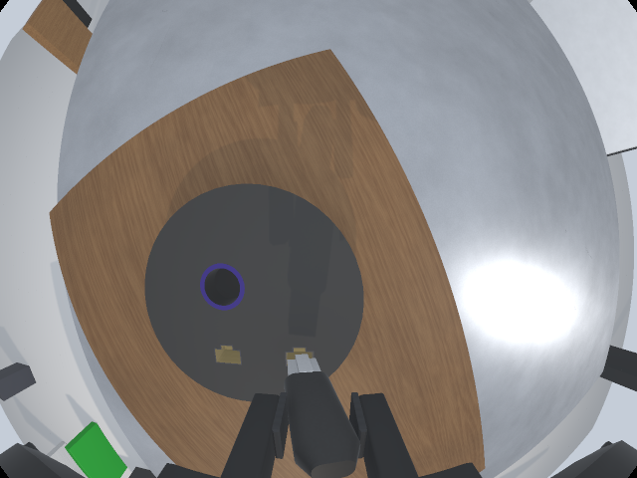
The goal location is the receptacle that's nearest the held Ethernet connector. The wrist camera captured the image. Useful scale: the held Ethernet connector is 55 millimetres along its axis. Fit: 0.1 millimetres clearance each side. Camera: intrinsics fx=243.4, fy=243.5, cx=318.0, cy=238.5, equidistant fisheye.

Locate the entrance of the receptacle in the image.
(299, 358)

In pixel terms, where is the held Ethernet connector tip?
(301, 365)

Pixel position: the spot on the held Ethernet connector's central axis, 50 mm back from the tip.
(328, 455)

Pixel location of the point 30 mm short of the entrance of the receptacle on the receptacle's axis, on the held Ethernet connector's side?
(301, 397)

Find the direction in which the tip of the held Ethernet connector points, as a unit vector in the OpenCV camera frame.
[-0.19, 0.02, 0.98]

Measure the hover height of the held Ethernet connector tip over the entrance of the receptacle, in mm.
9.5 mm

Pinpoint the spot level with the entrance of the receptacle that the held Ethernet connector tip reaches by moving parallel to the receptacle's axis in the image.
(301, 355)

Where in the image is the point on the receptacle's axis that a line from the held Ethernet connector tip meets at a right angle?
(300, 369)

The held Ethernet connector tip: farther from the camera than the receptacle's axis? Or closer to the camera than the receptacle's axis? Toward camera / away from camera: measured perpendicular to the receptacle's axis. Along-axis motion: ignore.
closer

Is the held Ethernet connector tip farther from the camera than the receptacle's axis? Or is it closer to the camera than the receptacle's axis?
closer

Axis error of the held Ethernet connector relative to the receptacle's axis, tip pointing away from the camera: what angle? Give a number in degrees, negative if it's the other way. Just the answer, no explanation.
1

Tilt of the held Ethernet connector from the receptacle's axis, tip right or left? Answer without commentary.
left

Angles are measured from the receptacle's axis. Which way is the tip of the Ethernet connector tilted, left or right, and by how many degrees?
Left, 6 degrees

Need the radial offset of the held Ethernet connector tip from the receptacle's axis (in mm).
1.8 mm
